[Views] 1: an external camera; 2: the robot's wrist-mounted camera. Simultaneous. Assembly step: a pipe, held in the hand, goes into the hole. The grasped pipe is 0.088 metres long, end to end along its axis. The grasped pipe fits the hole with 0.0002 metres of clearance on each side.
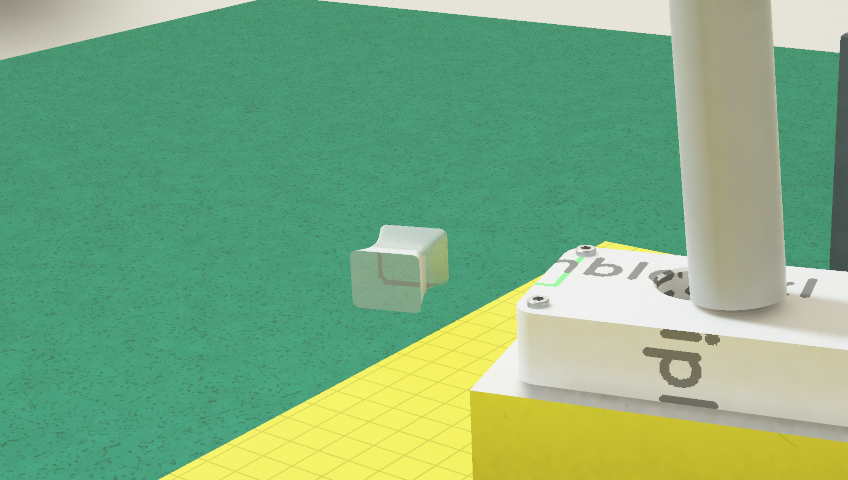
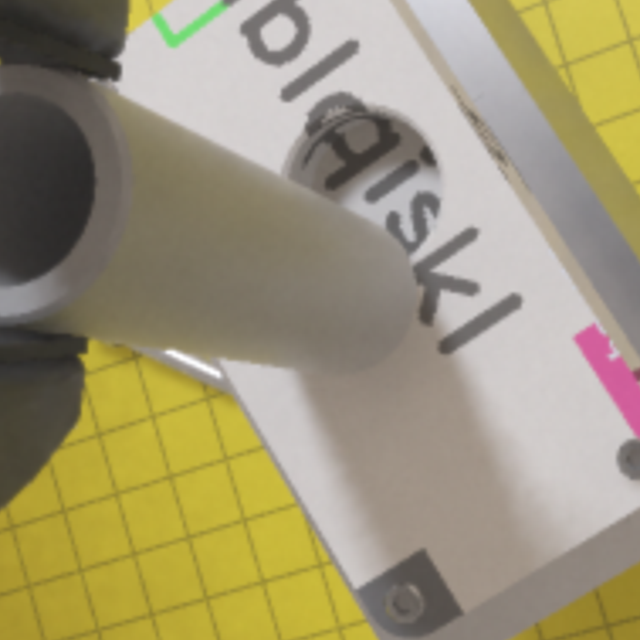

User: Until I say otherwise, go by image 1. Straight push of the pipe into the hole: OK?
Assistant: No. Tilt the pipe's rear end 5° to the right and 3° toward the viewer, pivoting on its leading end. Move the pipe 8.4 mm to the left and 12.2 mm away from the viewer. Then push it straight in.
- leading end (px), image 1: [738, 295]
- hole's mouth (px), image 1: [703, 283]
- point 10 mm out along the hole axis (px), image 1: [704, 245]
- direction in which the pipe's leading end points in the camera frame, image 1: [0.11, 0.96, 0.26]
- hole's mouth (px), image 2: [361, 191]
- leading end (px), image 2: [339, 294]
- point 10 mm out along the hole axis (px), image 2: [340, 186]
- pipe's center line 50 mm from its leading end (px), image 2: [193, 248]
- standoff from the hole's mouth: 1.9 mm
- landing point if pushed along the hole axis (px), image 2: [343, 294]
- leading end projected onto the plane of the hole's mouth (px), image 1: [738, 302]
